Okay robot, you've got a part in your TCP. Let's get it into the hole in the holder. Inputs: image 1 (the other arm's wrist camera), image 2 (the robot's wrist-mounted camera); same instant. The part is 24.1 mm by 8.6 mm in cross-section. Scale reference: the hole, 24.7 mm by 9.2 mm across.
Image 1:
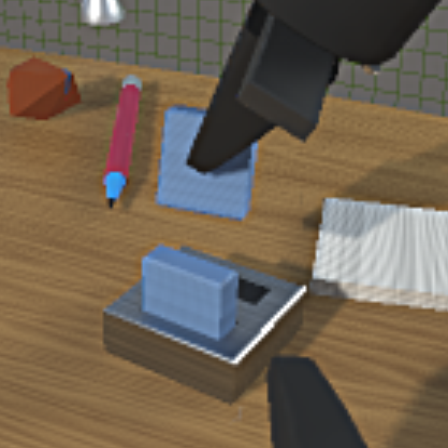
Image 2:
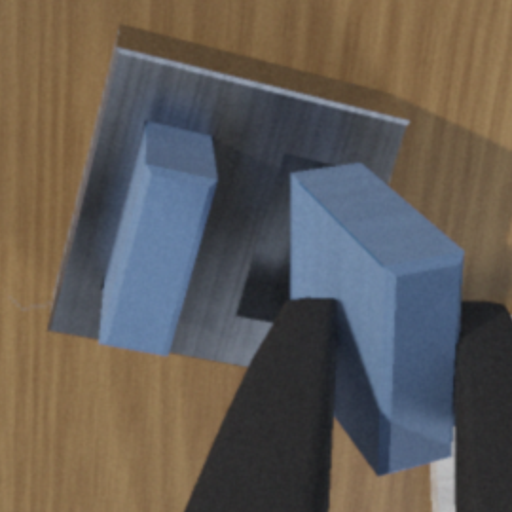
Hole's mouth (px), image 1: (224, 282)
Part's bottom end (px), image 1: (202, 209)
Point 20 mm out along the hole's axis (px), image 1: (226, 220)
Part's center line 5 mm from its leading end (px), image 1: (204, 191)
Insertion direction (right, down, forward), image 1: [0.07, 0.85, 0.52]
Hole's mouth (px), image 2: (291, 243)
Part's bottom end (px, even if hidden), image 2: (322, 259)
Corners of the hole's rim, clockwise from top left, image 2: (284, 153), (349, 168), (298, 328), (235, 316)
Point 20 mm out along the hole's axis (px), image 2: (310, 309)
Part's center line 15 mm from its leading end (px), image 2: (375, 317)
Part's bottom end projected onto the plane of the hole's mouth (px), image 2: (301, 194)
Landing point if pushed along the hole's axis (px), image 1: (200, 276)
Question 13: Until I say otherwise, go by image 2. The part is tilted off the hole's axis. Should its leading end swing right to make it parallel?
Yes
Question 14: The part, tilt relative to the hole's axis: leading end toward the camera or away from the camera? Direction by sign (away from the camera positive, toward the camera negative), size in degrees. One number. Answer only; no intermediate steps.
-6
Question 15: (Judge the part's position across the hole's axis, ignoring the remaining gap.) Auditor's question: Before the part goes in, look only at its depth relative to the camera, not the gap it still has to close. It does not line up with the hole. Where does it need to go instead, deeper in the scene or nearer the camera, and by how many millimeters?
Deeper in the scene, 6.5 mm
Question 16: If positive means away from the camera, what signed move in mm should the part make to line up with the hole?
+6.5 mm
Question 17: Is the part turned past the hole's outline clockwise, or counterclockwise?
counterclockwise
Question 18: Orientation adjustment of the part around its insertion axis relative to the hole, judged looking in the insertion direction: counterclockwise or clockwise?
clockwise
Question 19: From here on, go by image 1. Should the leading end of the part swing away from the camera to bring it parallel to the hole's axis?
Yes
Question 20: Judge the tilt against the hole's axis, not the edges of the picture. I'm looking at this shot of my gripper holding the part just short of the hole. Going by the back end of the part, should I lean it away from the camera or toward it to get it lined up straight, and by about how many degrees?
Toward the camera, 14°
